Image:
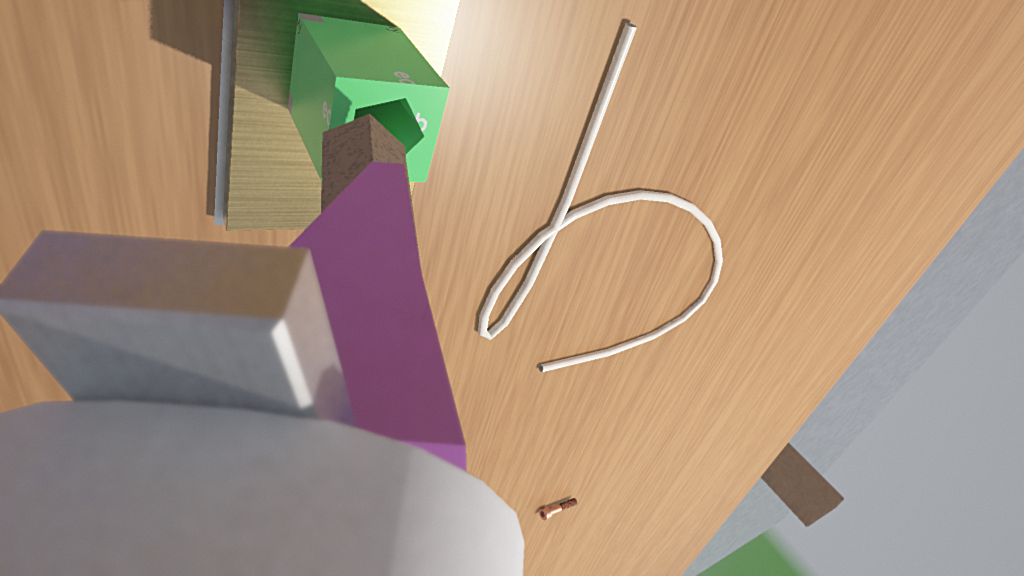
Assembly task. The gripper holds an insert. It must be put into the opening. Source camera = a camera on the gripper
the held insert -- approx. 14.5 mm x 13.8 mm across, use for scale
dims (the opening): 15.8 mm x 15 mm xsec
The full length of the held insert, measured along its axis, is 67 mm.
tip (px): [362, 150]
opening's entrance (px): [385, 134]
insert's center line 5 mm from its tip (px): [363, 166]
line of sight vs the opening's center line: 35 degrees
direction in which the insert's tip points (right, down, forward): [-0.19, -0.70, 0.69]
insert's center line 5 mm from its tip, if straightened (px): [370, 165]
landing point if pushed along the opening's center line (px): [350, 129]
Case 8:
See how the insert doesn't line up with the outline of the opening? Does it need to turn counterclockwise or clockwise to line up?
clockwise
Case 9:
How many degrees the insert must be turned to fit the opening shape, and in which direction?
19° clockwise
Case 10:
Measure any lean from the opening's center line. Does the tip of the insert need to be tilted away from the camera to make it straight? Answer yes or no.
no
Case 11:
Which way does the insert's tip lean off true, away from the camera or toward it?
Away
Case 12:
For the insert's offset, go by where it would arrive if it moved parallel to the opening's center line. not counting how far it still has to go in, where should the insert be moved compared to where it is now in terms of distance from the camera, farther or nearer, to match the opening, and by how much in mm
farther, 4.6 mm
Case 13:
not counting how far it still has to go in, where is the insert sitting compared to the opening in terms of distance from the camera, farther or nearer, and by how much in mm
nearer, 4.6 mm
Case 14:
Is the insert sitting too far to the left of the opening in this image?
Yes
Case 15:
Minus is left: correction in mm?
5.2 mm
